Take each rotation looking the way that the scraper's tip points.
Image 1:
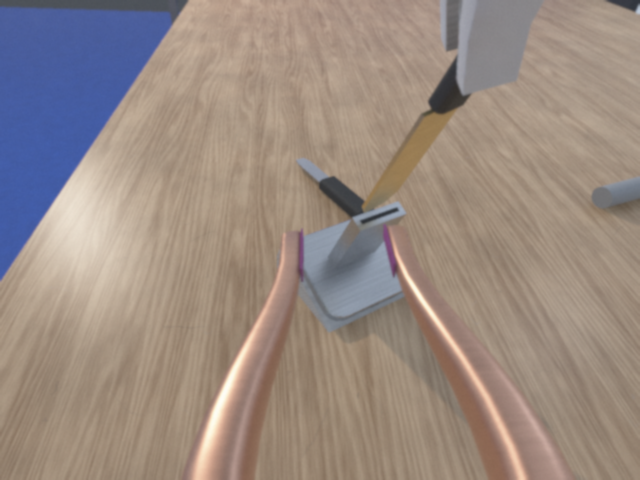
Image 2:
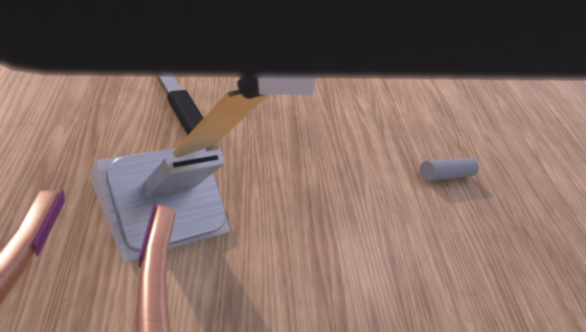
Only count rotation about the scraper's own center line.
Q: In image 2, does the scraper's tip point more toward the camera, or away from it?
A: away
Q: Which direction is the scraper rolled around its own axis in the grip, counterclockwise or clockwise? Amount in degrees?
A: counterclockwise, 30 degrees
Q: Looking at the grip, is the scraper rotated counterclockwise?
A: yes
